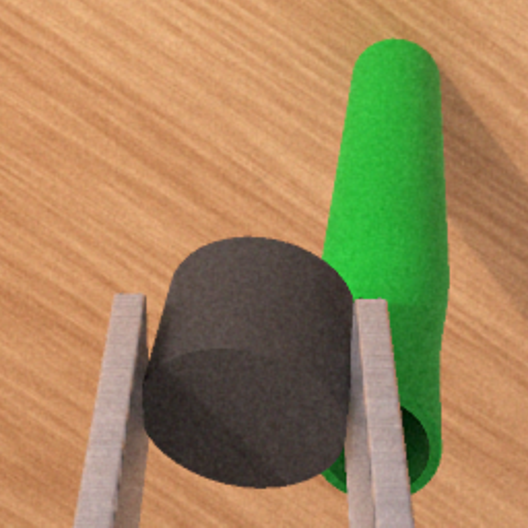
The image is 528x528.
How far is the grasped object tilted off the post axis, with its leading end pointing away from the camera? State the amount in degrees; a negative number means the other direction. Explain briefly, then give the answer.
If it were straight, the grasped object would be seen about 34° from end-on
It's seen about 49° from end-on
Its tail end leans 49 - 34 = 15° further from the camera, so its leading end points nearer to the camera
=> -15
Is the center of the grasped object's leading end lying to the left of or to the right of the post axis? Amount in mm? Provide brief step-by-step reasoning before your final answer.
Leading end at (262, 304), post at (374, 446)
Gap along the axis ≈ 5.1 mm
Pushed straight on, it lands at (267, 280)
Its miss has a component of 128.6 px to the left
Scale that way ≈ 7.96 px/mm
Offset = 128.6 / 7.96 = 16.2 mm
=> 16.2 mm left
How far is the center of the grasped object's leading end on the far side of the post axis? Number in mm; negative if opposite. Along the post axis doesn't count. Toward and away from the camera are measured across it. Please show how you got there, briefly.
Leading end at (262, 304), post at (374, 446)
Gap along the axis ≈ 5.1 mm
Pushed straight on, it lands at (267, 280)
Its miss has a component of 143.3 px nearer to the camera
Scale that way ≈ 6.92 px/mm
Offset = 143.3 / 6.92 = 20.7 mm
=> -20.7
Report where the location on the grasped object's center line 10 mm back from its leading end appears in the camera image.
(249, 374)
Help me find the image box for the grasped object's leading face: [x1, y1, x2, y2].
[170, 234, 355, 368]
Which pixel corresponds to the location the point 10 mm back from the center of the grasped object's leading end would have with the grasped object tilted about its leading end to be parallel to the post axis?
(249, 355)
